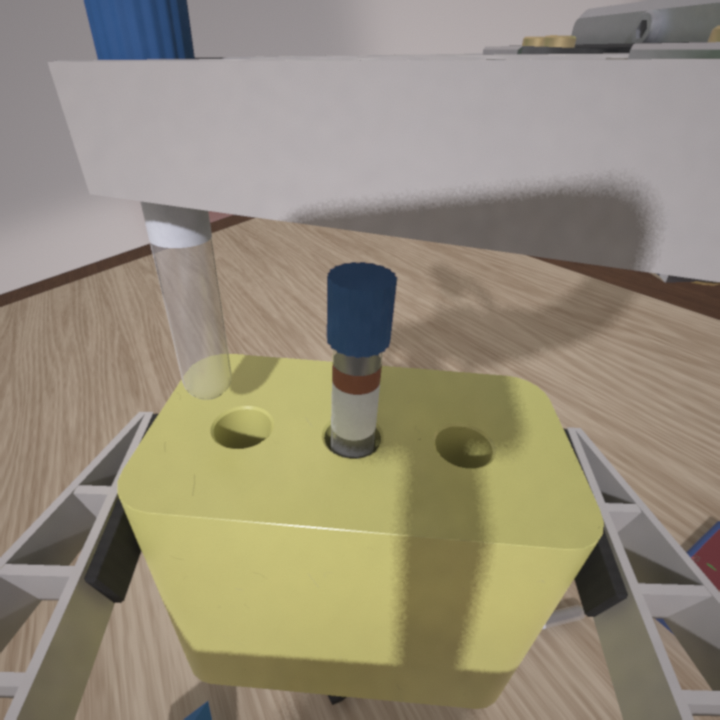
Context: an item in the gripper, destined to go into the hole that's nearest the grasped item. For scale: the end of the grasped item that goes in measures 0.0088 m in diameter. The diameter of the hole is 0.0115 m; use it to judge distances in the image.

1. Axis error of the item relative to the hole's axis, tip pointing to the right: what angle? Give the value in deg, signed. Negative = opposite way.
0

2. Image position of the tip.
[210, 394]

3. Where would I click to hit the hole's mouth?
[242, 426]

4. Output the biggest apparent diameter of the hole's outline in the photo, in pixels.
59 px

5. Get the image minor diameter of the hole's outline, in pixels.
39 px

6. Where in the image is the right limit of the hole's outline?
[271, 420]

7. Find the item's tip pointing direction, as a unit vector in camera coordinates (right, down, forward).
[-0.05, 0.82, 0.57]

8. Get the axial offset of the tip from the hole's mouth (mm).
8.4 mm

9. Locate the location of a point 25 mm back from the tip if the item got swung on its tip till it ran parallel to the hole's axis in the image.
[187, 272]

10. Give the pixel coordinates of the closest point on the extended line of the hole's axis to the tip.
[238, 394]

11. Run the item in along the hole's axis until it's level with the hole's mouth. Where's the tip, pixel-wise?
[216, 426]
